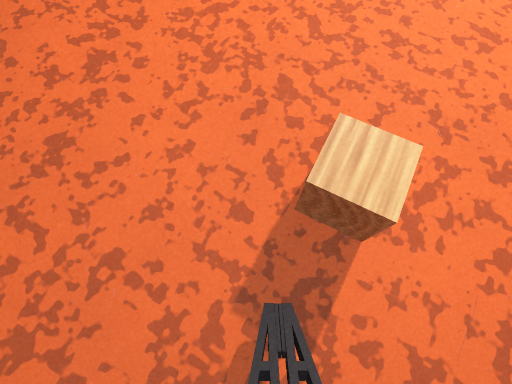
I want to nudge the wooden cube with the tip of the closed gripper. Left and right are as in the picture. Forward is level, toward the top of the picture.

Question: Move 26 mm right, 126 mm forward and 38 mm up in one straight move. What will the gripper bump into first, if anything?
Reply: The wooden cube
